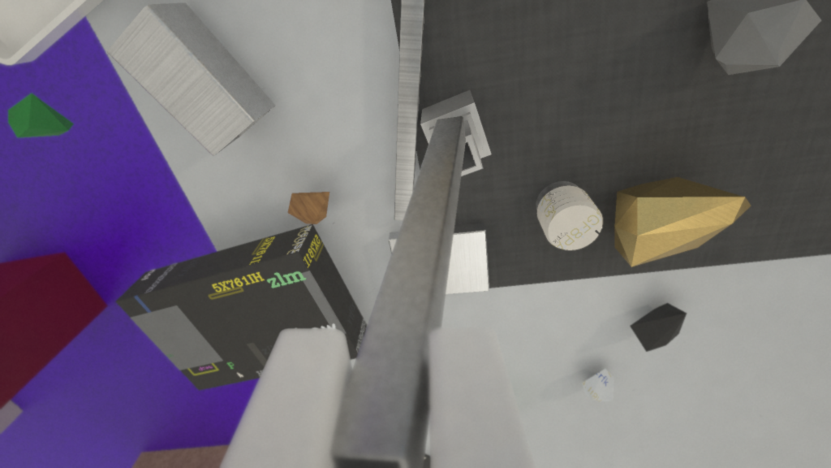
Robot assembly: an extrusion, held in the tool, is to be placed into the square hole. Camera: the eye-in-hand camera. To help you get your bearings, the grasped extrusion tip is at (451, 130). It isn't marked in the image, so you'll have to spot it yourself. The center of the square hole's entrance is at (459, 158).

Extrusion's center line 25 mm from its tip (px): (445, 157)
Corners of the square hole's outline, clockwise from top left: (442, 151), (467, 142), (475, 165), (451, 174)
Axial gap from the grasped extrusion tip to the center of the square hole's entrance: 0.0059 m
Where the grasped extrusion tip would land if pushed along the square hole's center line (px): (450, 126)
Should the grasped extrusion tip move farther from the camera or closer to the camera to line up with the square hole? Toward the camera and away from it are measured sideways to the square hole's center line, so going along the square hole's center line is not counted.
Farther
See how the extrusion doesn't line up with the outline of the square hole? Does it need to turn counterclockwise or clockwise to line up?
counterclockwise
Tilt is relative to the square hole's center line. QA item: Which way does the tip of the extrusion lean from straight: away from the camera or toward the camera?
The tip leans 2° toward the camera.
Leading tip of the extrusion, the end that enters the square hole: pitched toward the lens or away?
Toward the lens
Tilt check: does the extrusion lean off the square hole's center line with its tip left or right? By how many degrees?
7° right
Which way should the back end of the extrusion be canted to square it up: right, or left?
It should be canted right.
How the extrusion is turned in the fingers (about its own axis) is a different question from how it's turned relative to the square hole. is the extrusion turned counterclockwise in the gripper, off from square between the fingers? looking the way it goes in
yes
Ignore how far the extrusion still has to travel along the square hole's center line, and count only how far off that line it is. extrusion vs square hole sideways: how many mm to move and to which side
1.7 mm, right
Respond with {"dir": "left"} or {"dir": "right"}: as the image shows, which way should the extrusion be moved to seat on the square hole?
{"dir": "right"}
